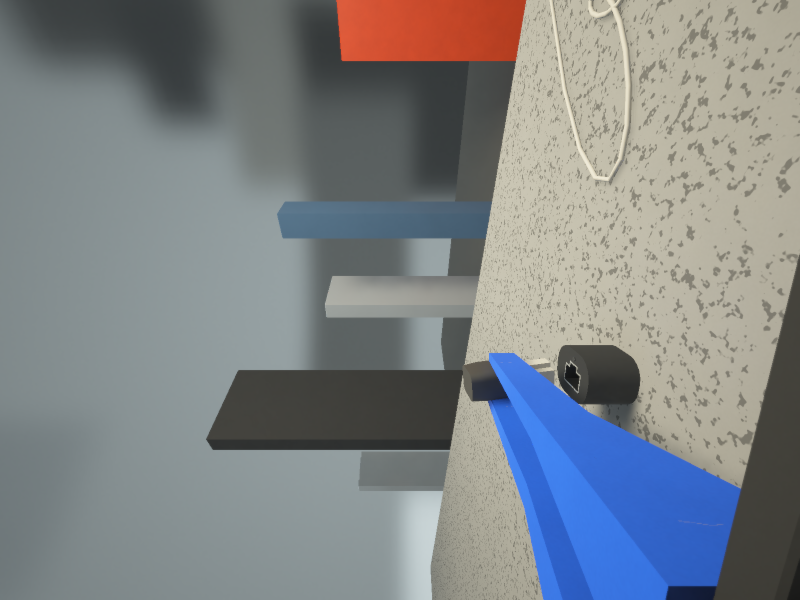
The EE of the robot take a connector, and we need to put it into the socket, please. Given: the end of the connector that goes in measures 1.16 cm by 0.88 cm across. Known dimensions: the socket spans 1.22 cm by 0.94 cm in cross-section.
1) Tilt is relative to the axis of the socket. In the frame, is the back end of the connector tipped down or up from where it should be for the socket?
down

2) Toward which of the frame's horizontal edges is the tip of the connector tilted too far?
Toward the top edge

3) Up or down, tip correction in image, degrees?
Down 8°

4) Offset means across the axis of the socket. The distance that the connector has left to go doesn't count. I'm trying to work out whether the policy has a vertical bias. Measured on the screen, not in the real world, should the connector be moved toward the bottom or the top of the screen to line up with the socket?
Bottom

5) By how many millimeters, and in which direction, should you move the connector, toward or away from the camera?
4.6 mm toward the camera
